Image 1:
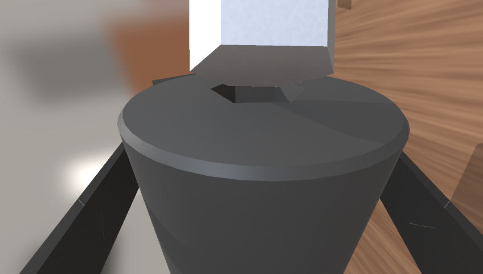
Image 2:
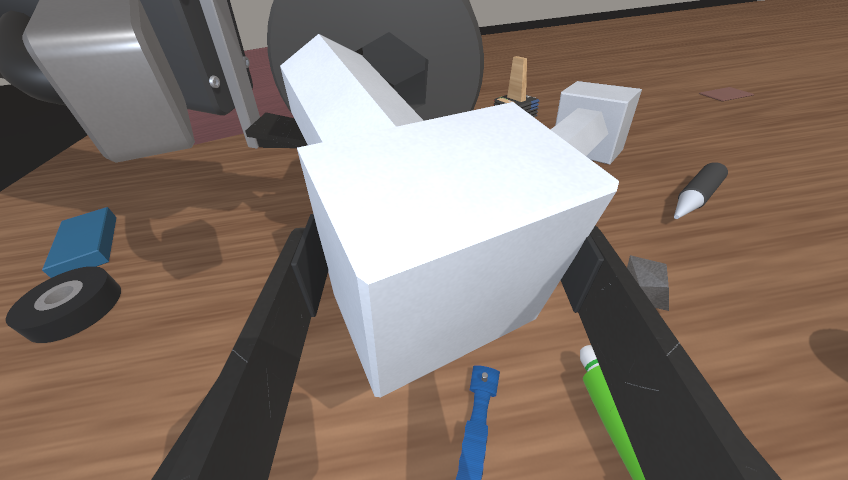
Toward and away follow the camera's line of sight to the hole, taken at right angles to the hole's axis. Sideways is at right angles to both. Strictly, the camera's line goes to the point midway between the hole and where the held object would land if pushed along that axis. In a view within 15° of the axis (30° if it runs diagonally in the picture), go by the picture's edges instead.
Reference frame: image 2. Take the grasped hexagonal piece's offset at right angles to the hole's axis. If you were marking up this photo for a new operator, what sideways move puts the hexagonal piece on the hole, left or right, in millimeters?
Right, 20.7 mm

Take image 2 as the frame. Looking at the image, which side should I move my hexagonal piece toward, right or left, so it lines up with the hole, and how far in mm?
Right, 20.7 mm

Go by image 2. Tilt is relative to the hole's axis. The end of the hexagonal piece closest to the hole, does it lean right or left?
It leans left.

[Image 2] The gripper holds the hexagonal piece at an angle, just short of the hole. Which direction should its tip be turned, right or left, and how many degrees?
Right, 25.8 degrees

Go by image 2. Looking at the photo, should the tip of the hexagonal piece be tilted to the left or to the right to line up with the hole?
To the right.
